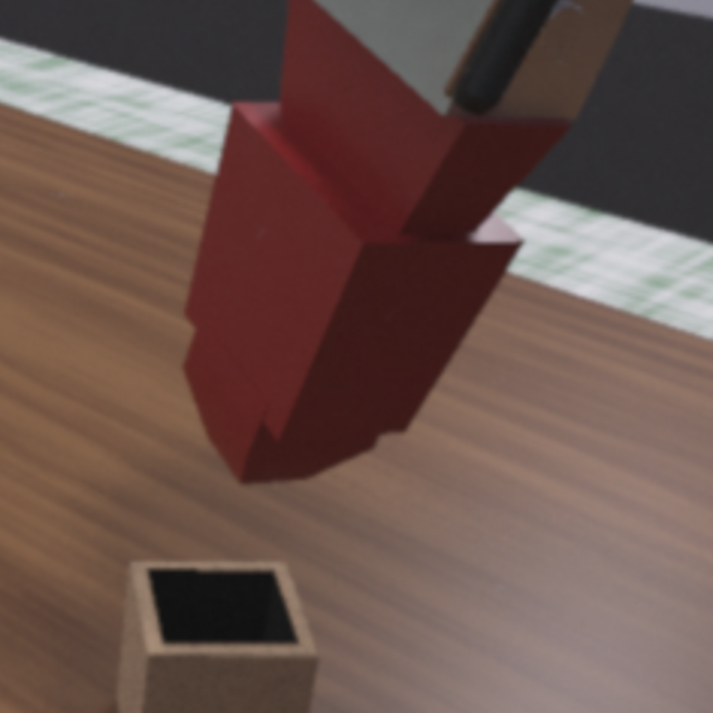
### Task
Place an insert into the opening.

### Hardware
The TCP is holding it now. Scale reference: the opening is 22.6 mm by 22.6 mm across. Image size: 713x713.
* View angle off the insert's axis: 56.3 degrees
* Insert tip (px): (256, 458)
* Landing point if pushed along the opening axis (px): (233, 615)
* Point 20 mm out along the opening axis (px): (234, 504)
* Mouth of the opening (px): (220, 605)
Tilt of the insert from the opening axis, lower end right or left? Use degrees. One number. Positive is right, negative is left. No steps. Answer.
-11.4
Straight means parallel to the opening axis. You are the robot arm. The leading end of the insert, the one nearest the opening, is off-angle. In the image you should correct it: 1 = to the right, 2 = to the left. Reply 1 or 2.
1
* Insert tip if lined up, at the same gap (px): (241, 449)
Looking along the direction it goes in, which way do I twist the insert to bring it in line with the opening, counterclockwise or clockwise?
Twist it 19.2° clockwise.
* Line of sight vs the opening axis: 56.0 degrees
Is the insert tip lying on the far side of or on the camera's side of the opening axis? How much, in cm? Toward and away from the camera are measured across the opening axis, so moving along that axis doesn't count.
0.2 cm to the camera's side
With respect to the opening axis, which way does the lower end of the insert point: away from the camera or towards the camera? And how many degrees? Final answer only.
6.0 degrees away
